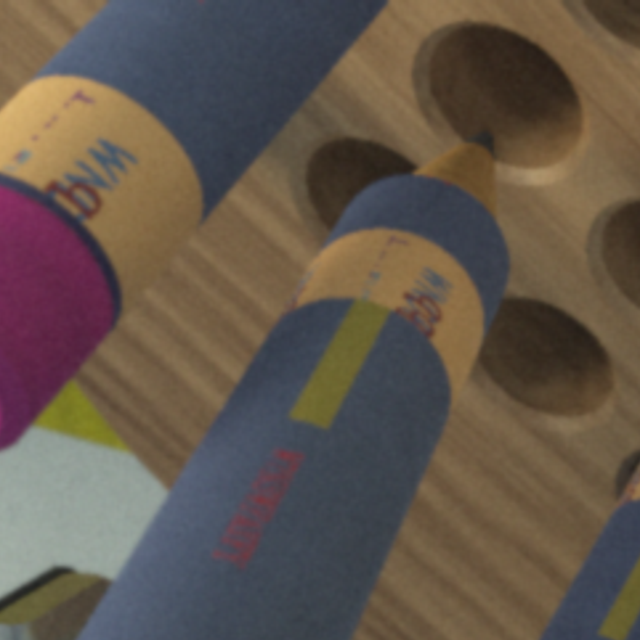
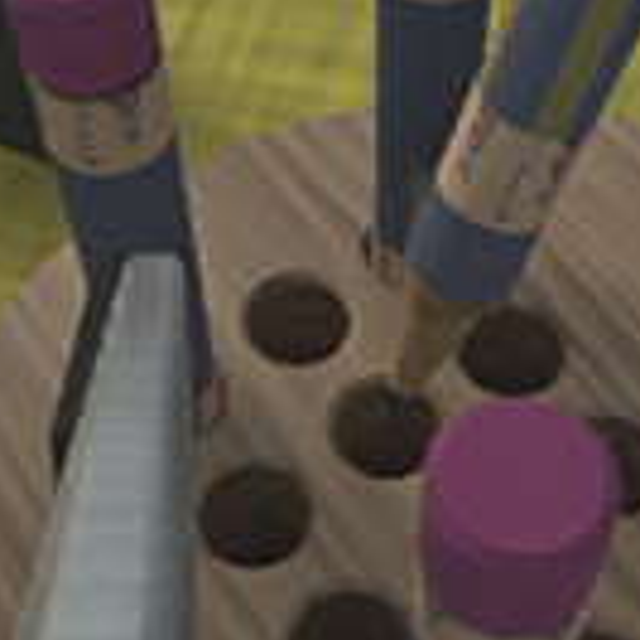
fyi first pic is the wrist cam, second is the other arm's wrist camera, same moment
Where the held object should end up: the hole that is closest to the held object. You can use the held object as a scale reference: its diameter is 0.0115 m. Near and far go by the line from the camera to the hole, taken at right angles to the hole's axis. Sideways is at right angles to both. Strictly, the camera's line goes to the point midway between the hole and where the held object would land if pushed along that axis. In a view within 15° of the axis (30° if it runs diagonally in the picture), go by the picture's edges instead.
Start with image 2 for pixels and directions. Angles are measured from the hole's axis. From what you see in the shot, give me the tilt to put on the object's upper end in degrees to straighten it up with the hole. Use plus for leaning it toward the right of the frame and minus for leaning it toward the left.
-17°
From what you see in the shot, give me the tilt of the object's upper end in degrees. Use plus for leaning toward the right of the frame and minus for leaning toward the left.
17°
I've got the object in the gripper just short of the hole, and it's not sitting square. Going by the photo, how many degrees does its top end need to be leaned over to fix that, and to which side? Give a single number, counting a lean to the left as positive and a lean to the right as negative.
17°
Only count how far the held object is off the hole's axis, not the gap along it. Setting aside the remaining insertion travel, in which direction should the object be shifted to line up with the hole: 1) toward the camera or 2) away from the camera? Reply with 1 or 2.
2
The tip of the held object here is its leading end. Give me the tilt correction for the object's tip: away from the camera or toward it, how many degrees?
Away from the camera, 14°
